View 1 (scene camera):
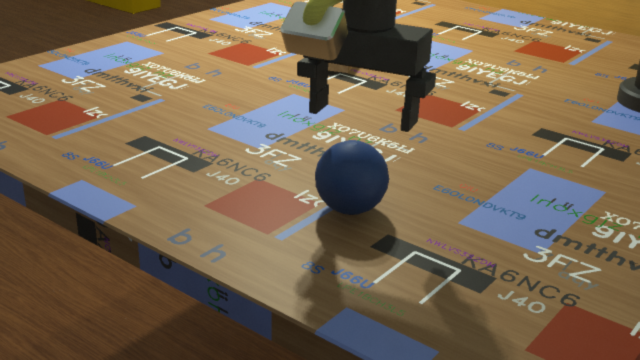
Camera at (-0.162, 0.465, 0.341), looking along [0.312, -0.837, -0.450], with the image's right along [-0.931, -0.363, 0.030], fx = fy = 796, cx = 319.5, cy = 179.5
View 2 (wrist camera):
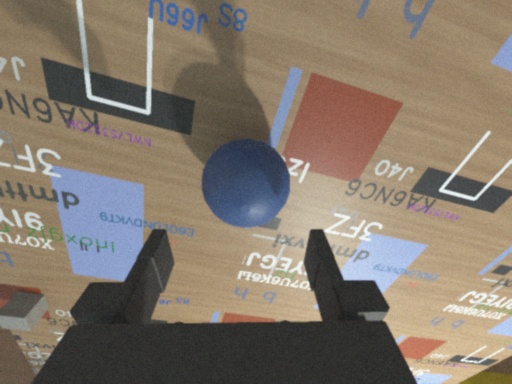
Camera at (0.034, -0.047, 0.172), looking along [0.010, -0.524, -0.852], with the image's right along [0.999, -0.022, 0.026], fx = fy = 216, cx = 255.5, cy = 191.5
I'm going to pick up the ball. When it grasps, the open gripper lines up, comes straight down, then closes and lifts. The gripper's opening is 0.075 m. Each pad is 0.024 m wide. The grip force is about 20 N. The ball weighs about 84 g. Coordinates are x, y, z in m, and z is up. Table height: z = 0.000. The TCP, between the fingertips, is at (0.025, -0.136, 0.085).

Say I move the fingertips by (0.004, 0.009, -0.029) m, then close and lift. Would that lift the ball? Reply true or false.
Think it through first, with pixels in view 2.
Open fingertips: (187, 203) and (303, 204)
Their height above the table: 0.057 m
Way in: clear.
The fingers overlap it by 0.008 m from their tips.
They meet a corner or a slope.
That's too steep for friction to hold.
Answer: false
